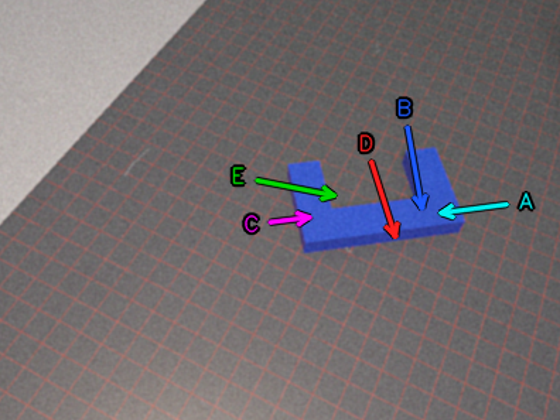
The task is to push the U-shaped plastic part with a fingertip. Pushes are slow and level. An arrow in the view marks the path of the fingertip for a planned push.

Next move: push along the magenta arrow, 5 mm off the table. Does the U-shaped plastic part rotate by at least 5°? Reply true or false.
false
